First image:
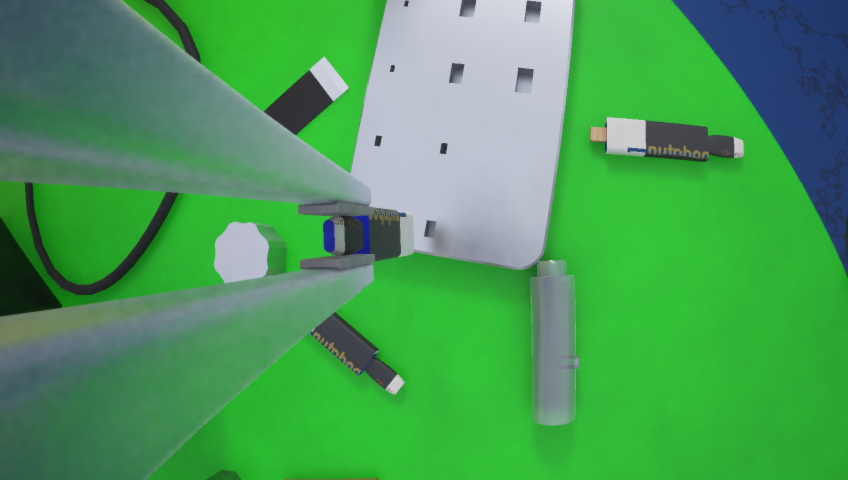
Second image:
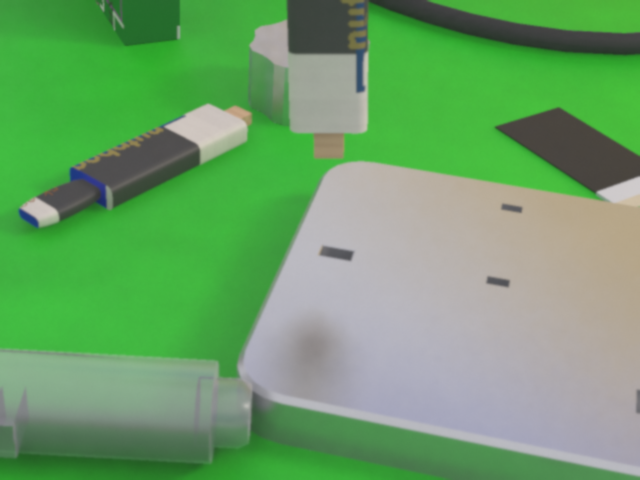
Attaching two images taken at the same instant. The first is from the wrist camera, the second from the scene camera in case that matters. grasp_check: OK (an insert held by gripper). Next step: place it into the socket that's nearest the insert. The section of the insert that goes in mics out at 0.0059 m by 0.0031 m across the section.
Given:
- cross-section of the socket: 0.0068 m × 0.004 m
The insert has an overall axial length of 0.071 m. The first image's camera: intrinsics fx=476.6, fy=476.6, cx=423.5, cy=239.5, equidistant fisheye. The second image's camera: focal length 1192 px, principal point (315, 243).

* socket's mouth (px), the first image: (429, 229)
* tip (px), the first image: (409, 233)
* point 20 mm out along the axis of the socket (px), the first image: (418, 225)
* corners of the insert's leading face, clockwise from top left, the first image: (405, 225), (413, 225), (414, 241), (405, 241)
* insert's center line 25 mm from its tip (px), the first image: (389, 233)
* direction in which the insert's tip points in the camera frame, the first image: [0.23, -0.02, 0.97]
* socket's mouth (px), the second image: (336, 252)
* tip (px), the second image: (329, 154)
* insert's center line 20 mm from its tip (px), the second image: (328, 65)
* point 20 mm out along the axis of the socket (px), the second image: (343, 171)
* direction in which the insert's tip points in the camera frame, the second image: [0.01, 0.83, 0.56]
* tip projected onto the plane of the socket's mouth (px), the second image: (322, 244)
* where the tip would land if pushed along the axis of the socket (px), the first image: (423, 236)

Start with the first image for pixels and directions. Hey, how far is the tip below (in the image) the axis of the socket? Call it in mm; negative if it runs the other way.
+3

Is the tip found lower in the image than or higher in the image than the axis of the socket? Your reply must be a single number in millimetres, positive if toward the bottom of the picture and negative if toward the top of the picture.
+3

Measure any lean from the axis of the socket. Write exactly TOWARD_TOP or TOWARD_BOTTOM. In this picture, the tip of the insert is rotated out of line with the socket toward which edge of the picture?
TOWARD_TOP

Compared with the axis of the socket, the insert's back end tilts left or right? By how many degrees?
0°

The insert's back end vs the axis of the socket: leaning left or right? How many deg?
0°

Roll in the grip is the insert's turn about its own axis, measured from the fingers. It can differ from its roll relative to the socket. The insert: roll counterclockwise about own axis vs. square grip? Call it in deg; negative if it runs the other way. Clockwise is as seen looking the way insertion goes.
0

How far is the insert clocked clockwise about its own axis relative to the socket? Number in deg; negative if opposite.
-11

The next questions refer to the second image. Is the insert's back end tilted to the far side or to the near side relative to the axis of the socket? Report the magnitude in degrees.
0°
